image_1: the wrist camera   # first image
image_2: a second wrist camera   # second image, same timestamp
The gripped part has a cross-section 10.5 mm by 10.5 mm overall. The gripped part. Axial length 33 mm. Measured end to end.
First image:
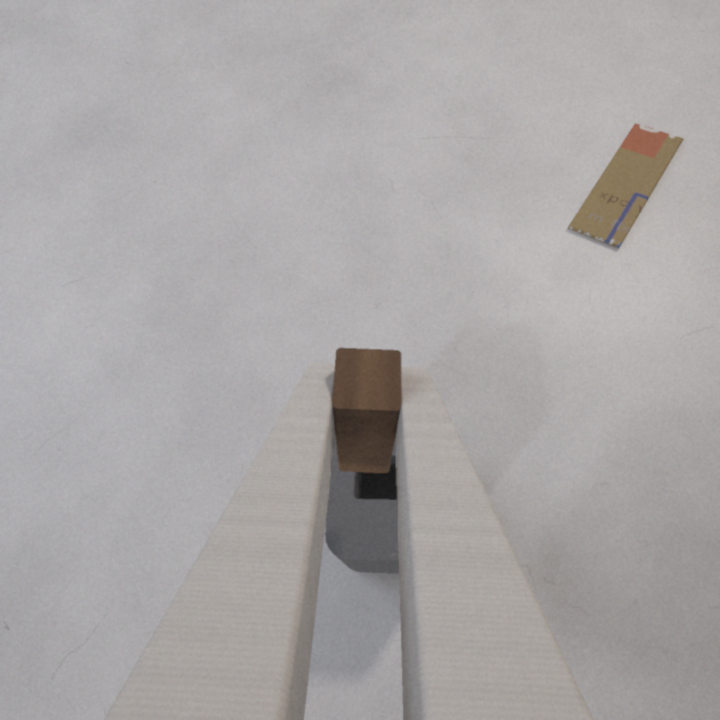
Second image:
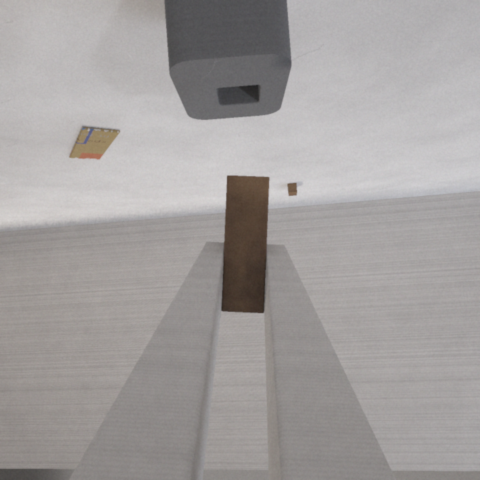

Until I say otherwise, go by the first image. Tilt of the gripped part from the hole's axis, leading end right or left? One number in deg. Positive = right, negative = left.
-6
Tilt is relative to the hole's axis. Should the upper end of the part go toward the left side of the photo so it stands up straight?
Yes
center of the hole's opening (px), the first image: [376, 477]
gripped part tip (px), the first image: [364, 447]
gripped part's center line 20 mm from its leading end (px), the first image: [366, 410]
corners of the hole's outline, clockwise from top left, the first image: [356, 455], [399, 455], [398, 499], [353, 498]
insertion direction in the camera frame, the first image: [0.11, 0.46, 0.88]
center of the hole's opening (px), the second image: [238, 95]
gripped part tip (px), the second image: [248, 179]
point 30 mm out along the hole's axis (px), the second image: [247, 212]
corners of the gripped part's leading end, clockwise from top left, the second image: [226, 175], [269, 176], [267, 183], [228, 182]
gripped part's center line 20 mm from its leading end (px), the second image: [244, 257]
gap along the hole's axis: 22 mm
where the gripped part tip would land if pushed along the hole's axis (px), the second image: [242, 96]
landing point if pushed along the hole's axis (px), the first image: [373, 475]
